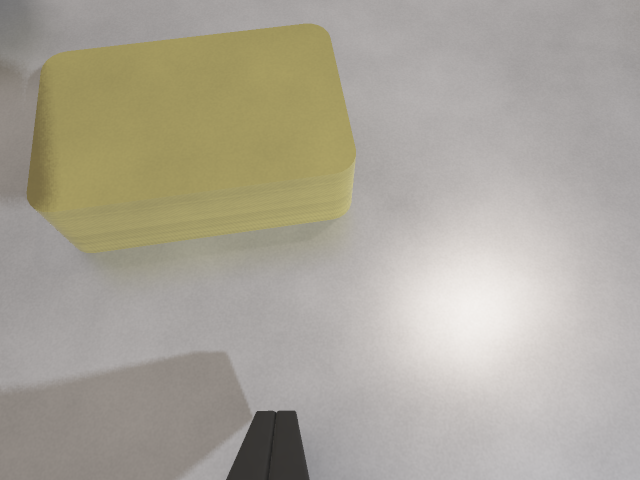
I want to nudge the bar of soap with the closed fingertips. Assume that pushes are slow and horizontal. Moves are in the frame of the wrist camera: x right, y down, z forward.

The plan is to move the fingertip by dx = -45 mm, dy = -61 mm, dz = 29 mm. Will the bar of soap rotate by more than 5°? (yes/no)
yes

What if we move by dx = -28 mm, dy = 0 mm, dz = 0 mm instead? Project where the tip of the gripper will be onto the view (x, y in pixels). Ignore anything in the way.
(152, 432)

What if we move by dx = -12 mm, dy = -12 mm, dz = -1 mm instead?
(224, 379)
